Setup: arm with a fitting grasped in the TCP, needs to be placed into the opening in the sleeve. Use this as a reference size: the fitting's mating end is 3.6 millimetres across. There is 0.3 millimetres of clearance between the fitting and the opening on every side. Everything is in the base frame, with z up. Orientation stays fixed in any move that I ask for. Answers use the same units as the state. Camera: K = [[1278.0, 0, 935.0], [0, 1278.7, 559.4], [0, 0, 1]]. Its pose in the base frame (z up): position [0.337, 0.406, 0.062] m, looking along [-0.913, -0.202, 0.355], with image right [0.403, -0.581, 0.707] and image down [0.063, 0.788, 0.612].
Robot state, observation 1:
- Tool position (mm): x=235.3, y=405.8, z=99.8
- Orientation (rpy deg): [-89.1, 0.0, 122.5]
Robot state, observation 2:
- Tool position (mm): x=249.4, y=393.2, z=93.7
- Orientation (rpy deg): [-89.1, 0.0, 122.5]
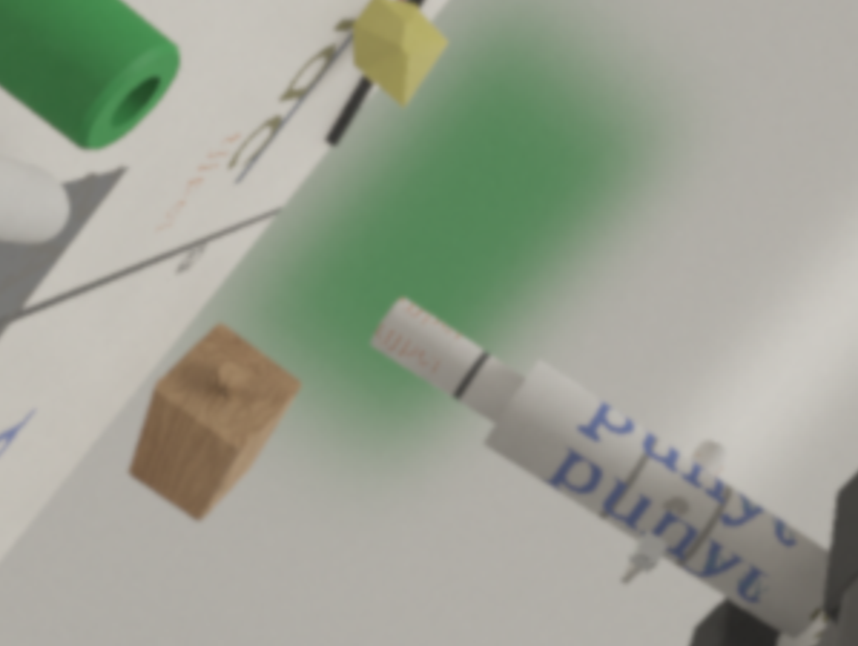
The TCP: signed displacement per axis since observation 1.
x=14.1, y=-12.6, z=-6.1

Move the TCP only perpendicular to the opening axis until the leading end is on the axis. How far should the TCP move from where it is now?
x=-1.7, y=-1.1, z=0.0

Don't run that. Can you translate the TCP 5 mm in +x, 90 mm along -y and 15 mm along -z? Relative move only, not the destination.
x=5.0, y=-90.0, z=-15.0
